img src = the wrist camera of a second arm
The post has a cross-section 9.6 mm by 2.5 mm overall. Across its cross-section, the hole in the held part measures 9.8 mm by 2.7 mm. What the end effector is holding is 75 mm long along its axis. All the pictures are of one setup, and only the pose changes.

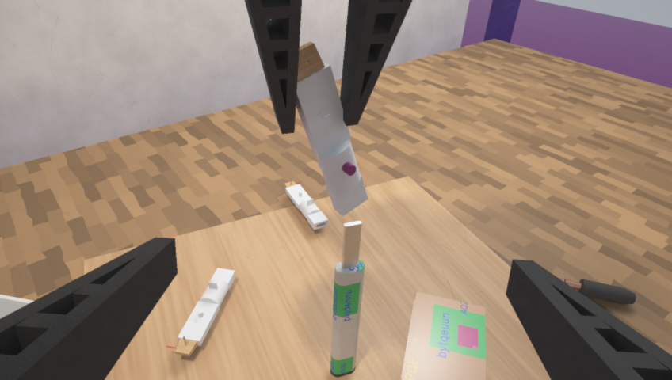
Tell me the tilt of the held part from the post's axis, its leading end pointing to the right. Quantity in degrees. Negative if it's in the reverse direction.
15.8
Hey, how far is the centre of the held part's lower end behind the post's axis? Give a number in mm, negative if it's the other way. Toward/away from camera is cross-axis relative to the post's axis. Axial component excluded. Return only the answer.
-13
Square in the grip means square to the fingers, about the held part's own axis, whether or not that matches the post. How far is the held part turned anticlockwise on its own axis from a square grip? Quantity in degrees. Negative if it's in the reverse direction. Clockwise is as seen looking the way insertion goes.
14.5
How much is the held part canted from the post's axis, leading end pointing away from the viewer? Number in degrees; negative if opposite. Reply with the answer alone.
7.7
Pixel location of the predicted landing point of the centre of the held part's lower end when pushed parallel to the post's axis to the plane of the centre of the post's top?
(348, 240)

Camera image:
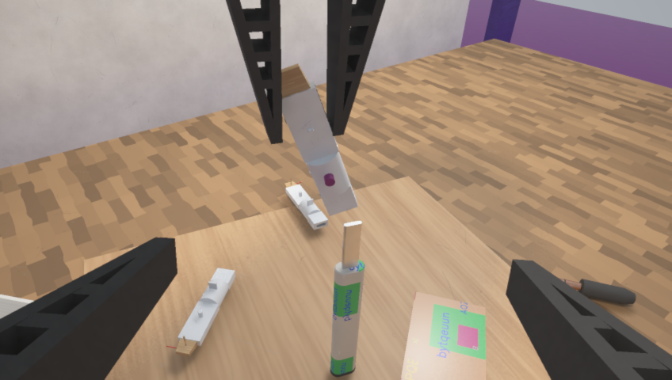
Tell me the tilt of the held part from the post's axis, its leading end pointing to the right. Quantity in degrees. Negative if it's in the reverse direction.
17.9
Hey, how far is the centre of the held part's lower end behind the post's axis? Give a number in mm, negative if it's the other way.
-3
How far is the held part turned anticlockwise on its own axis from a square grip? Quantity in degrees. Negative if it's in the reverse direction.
-10.4
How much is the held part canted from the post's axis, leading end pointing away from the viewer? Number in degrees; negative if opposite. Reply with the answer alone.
9.3
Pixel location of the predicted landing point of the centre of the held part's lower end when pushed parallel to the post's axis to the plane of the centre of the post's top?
(341, 226)

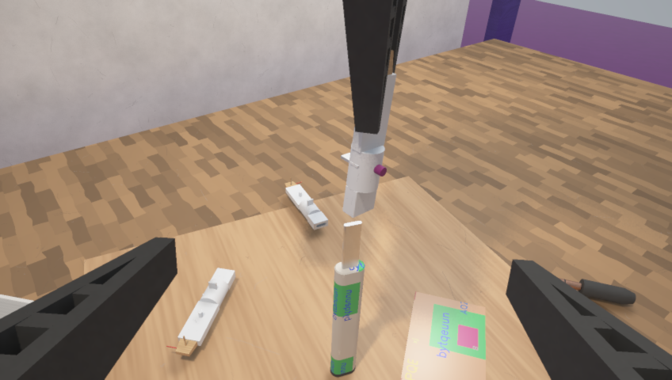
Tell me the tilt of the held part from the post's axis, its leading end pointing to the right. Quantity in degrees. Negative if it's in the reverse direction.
-3.8
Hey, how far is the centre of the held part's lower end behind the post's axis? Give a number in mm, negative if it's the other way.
-4
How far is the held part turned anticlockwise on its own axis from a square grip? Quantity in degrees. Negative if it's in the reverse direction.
-31.9
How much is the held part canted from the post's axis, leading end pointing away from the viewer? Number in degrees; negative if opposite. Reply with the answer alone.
-4.2
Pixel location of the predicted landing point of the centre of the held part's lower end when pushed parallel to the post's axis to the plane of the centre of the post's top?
(356, 229)
